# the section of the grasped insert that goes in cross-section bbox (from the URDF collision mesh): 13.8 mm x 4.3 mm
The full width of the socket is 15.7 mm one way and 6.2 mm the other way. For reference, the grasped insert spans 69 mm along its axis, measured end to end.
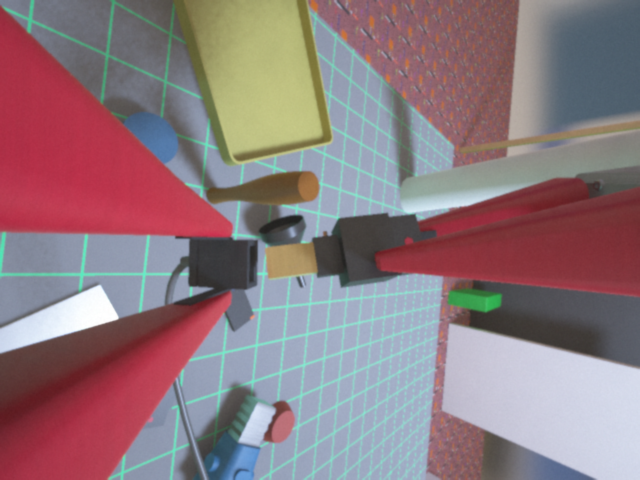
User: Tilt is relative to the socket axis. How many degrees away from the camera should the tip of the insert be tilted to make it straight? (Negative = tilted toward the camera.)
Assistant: 18°
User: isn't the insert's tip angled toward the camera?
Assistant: yes
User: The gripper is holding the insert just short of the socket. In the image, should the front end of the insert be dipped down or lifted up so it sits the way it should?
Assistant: up
